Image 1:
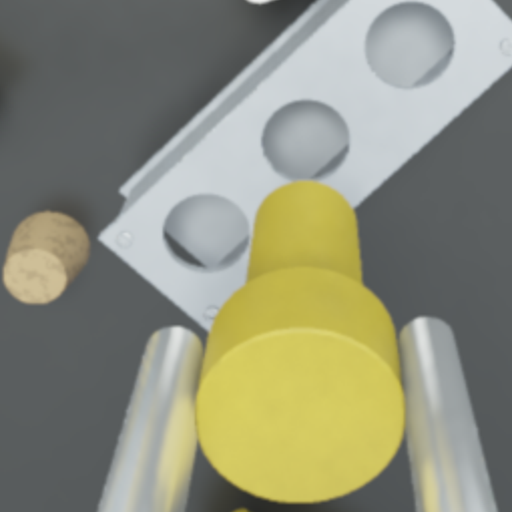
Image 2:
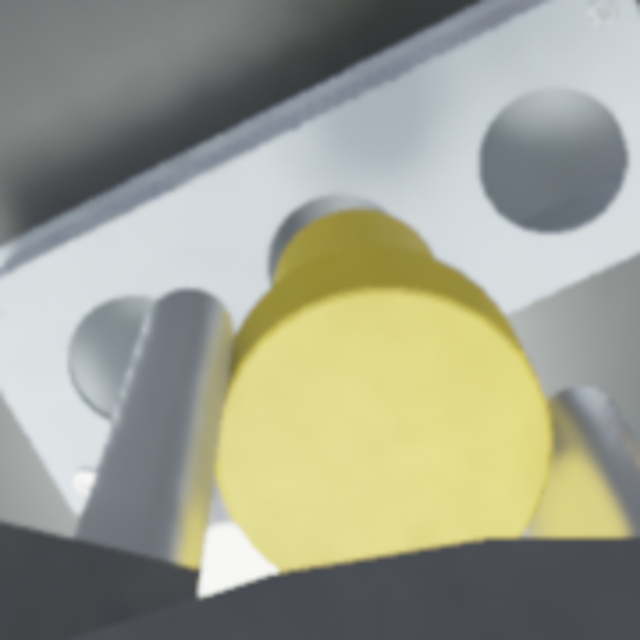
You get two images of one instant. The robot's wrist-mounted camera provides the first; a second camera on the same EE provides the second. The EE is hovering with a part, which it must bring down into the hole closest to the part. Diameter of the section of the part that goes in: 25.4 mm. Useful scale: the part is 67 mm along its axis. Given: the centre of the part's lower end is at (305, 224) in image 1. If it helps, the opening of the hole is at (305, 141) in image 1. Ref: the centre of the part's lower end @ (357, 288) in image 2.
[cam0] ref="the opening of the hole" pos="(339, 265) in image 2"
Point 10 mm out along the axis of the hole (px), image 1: (306, 155)
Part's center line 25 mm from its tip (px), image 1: (303, 281)
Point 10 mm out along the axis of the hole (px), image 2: (338, 281)
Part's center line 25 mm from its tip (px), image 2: (365, 337)
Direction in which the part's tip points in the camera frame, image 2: [0.00, -0.28, 0.96]
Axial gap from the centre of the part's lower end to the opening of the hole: 36 mm
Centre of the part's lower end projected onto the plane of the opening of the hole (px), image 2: (358, 227)
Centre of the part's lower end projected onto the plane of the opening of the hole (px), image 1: (302, 166)
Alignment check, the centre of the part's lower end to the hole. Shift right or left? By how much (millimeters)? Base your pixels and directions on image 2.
3 mm left
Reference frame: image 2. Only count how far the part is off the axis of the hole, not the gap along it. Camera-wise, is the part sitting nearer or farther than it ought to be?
nearer
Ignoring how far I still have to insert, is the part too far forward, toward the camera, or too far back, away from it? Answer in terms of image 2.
It's too far forward.
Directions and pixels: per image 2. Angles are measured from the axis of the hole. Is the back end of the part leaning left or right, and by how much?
Right, 2.4°
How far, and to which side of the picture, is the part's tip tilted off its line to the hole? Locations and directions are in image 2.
2.4° to the left
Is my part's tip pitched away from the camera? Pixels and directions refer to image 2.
Yes.
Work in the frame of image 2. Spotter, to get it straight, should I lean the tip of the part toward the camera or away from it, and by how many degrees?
Toward the camera, 1.9°
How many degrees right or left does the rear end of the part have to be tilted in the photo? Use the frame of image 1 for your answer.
1.9° right.
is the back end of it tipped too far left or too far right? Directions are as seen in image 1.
left
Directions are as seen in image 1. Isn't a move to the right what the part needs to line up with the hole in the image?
Yes
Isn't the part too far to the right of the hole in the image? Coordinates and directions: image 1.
No
